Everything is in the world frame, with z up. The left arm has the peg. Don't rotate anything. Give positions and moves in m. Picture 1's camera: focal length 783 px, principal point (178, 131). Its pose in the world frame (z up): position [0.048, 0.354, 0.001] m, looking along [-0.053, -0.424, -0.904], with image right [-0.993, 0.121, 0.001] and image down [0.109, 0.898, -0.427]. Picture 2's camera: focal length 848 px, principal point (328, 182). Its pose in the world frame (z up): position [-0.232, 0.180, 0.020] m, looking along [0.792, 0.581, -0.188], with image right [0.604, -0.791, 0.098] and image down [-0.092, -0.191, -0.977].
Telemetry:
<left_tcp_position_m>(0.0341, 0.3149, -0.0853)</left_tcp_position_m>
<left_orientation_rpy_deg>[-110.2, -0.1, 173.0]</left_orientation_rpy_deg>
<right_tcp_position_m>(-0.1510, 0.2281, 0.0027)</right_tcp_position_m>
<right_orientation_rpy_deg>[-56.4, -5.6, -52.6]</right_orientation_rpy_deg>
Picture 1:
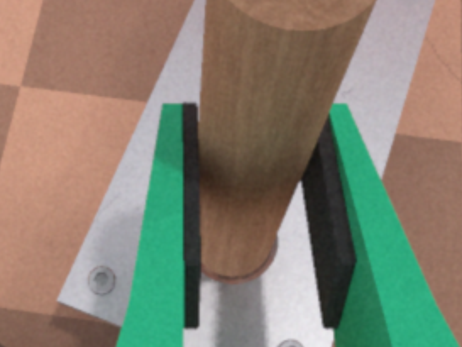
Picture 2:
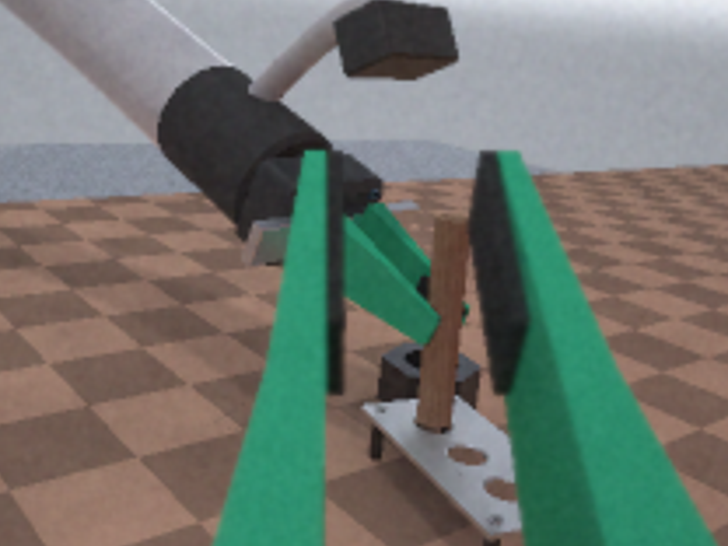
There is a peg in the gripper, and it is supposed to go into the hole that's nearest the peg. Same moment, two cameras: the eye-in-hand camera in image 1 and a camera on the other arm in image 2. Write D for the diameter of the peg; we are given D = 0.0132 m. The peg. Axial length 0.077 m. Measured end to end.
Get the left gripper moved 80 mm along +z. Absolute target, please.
(0.0341, 0.3149, -0.0053)

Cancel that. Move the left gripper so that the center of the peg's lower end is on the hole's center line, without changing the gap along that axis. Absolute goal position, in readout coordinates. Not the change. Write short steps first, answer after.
Now at (0.0341, 0.3149, -0.0853)
Move by (-0.0002, -0.0001, 0.0000)
x: 0.0341 - 0.0002 = 0.0339
y: 0.3149 - 0.0001 = 0.3148
z: -0.0853 + 0.0000 = -0.0853
So: (0.0339, 0.3148, -0.0853)
